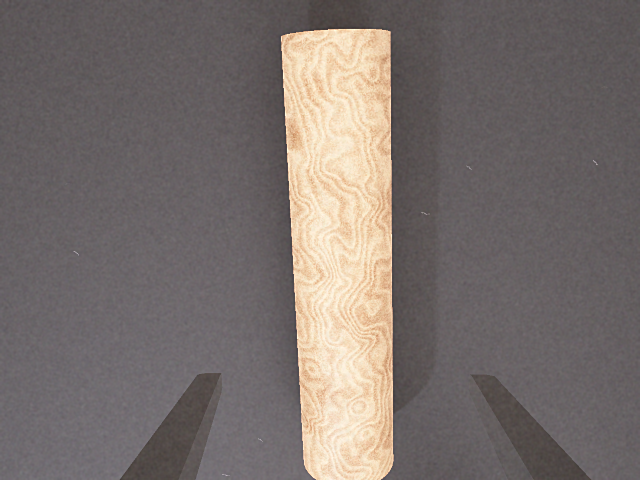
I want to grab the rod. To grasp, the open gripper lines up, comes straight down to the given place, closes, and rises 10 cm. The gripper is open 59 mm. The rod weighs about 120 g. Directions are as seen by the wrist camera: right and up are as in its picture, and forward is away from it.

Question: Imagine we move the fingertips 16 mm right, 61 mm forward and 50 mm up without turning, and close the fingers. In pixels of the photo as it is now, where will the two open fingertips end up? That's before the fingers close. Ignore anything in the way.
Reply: (298, 193) and (467, 194)

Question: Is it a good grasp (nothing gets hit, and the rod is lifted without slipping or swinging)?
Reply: No.

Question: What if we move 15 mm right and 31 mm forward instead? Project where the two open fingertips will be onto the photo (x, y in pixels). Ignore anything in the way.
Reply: (292, 354) and (493, 355)

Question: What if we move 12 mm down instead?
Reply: (221, 432) and (469, 433)
